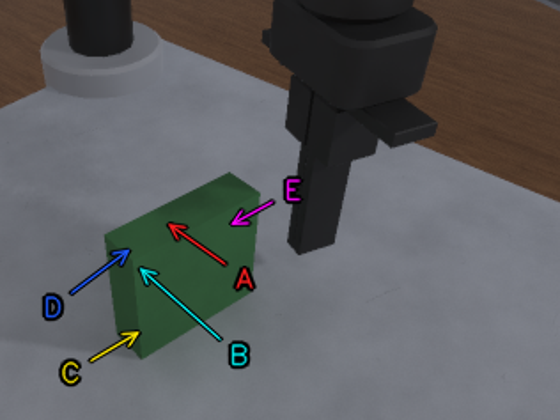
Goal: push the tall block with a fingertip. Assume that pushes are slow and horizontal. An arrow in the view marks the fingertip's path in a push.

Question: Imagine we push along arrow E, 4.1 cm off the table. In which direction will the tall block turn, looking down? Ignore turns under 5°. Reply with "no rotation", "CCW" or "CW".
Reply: no rotation
